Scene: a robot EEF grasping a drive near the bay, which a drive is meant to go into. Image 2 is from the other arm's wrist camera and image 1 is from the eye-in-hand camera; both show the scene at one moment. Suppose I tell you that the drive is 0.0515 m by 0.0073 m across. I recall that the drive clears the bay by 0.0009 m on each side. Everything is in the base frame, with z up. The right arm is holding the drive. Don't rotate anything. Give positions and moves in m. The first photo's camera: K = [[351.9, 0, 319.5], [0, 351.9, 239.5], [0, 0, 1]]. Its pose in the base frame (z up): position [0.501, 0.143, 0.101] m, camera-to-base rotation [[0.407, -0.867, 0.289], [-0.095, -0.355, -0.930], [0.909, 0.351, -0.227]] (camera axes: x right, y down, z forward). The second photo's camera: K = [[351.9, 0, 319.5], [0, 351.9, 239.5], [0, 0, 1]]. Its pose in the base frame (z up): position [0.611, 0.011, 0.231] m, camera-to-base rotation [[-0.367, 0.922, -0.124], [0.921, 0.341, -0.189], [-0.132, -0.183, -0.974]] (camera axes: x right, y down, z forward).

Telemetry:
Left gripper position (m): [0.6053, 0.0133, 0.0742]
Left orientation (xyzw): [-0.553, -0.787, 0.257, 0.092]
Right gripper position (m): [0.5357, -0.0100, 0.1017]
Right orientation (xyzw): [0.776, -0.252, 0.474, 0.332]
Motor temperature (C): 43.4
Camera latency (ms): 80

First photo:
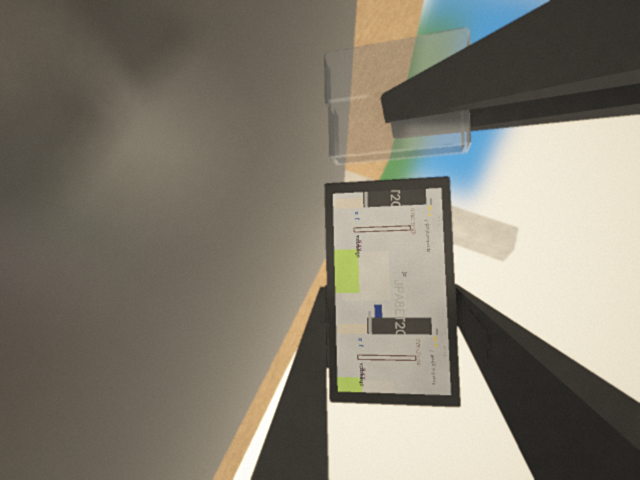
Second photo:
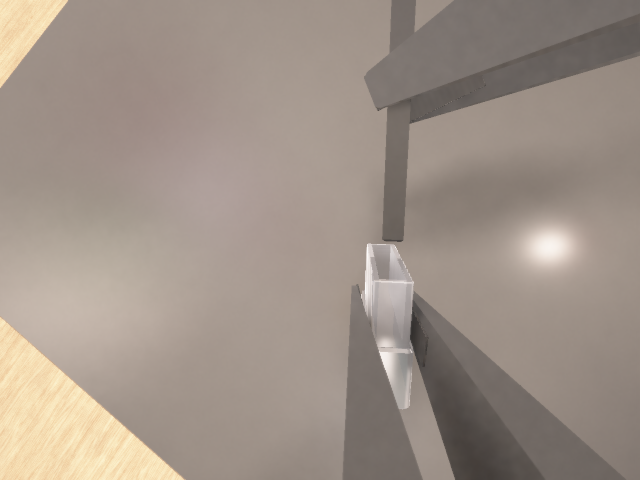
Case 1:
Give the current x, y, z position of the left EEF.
[0.6053, 0.0133, 0.0742]

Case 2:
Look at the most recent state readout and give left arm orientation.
[-0.553, -0.787, 0.257, 0.092]
